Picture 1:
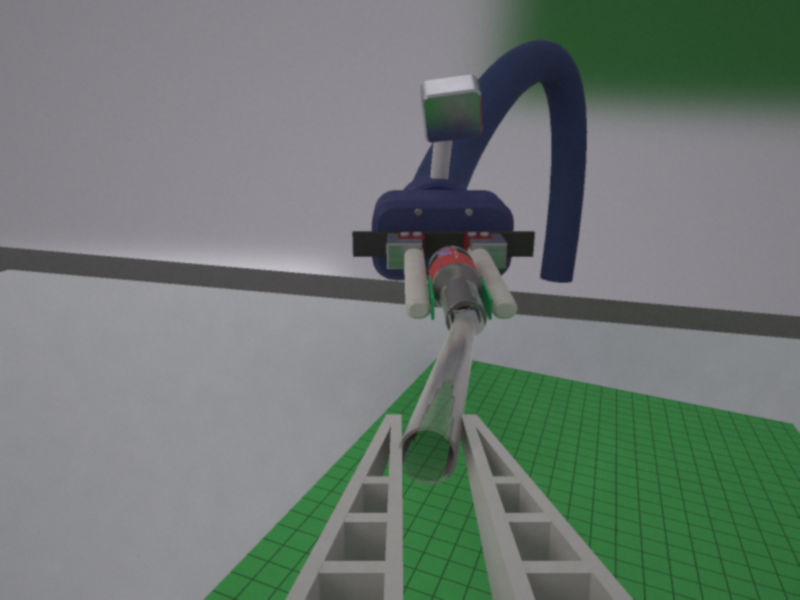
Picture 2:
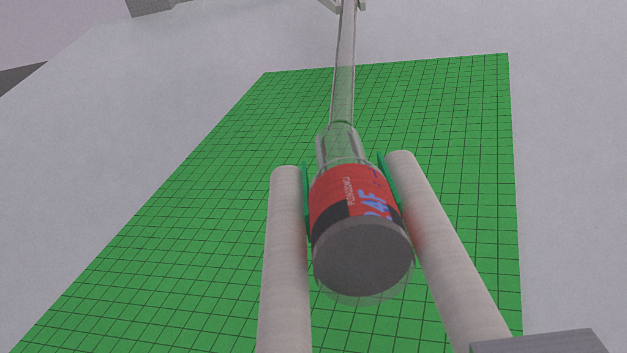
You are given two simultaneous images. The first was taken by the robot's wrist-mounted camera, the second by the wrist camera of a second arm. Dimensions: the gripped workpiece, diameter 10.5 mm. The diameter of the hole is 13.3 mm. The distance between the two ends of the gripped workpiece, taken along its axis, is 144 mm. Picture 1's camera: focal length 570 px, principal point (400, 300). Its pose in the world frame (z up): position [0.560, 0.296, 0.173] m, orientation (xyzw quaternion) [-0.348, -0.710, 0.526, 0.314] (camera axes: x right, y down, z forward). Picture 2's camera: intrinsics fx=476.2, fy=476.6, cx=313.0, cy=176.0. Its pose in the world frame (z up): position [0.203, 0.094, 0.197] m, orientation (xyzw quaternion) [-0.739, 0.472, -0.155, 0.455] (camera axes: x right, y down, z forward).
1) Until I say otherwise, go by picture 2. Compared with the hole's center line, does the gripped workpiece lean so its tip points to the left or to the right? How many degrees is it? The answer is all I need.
10° left
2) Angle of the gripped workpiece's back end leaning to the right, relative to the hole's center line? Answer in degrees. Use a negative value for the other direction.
10
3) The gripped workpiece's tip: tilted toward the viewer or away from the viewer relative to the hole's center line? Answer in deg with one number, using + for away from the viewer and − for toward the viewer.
13
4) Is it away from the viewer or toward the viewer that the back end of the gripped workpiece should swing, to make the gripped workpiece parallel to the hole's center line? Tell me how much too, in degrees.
13° away
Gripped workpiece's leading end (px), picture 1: (463, 328)
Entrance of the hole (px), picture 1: (466, 319)
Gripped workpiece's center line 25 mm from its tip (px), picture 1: (460, 339)
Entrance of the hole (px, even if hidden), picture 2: (337, 143)
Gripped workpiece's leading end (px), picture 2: (340, 129)
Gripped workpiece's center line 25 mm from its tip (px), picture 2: (342, 96)
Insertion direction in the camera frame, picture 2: [0.04, 0.46, -0.89]
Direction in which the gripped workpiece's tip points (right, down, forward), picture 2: [-0.08, 0.67, -0.74]
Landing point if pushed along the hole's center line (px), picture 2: (343, 140)
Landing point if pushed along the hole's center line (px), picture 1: (460, 317)
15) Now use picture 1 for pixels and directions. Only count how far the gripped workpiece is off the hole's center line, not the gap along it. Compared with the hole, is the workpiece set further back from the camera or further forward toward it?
Further forward
